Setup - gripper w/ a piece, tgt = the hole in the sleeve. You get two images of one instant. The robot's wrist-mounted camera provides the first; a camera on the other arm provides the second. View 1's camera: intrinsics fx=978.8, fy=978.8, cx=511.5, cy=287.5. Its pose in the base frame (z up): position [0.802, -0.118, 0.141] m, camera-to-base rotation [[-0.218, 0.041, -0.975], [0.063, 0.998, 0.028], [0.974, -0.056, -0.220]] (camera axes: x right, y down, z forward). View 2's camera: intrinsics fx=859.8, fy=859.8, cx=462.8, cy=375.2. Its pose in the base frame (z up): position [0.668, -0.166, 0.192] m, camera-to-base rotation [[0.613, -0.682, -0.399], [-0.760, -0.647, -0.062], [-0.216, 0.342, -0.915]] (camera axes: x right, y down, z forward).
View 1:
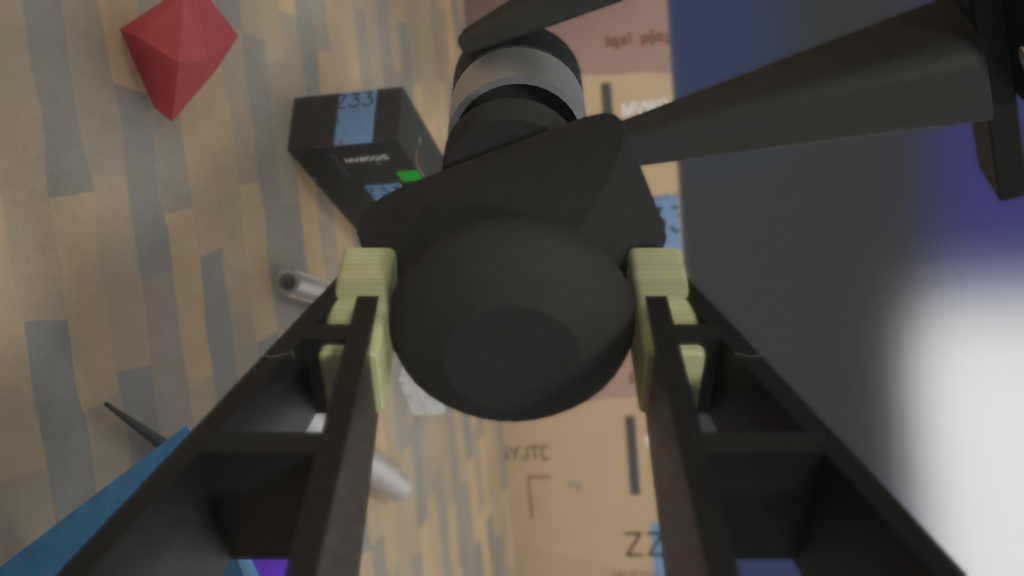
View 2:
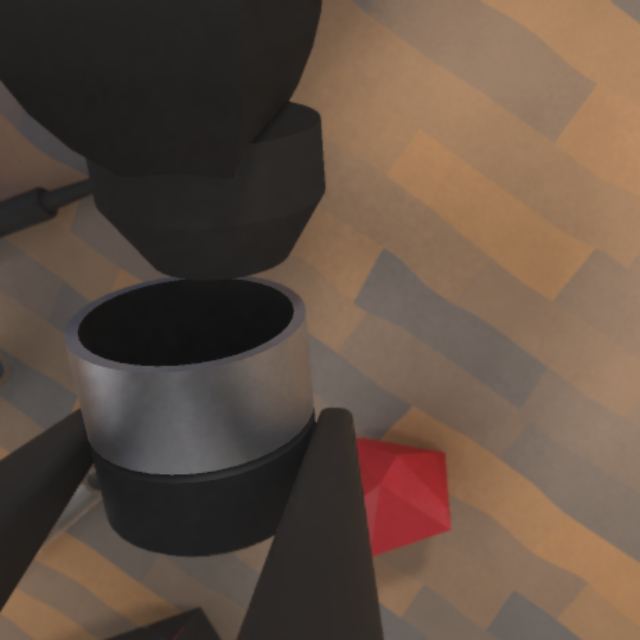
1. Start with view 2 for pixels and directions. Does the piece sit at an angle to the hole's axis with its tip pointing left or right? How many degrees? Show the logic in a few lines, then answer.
Tip at (221, 254)
20 mm back along its center line: (198, 75)
If it were straight, that would be at (197, 75)
The difference has a component of 0.2 px right
At about 9.81 px/mm, that's 0.2 / 9.81 = 0.0 mm
Its rear end leans asin(0.0 / 20) = 0° that way
Answer: 0°
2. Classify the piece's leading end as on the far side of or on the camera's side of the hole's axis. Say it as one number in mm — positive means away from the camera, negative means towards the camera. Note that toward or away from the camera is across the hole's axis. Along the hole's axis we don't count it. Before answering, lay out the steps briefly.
View 2: tip at (221, 254), hole at (188, 317)
View 1: tip at (511, 140), hole at (518, 141)
Let g be the gap along the axis, d the offset away from view 2's camera, and s the offset to the right in view 2
s ≈ 4.8 mm
In view 2 it looks 6.8 mm out along the axis: 0.91 g + 0.41 d - 0.01 s = 6.8
In view 1 it looks -1.2 mm across the axis (right is positive): -0.76 d - 0.64 s = -1.2
Solving: g = 8.6 mm, d = -2.5 mm
Answer: -2.5
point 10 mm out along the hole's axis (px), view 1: (518, 167)
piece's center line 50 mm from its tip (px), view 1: (511, 304)
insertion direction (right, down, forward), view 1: [0.00, -0.61, 0.79]
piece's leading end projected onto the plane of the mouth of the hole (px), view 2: (230, 320)
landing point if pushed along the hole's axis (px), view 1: (511, 118)
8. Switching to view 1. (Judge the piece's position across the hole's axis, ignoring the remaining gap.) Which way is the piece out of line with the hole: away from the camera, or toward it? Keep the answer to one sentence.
It is out of line toward the camera.
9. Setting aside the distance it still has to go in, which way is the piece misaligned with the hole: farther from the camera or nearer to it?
Nearer
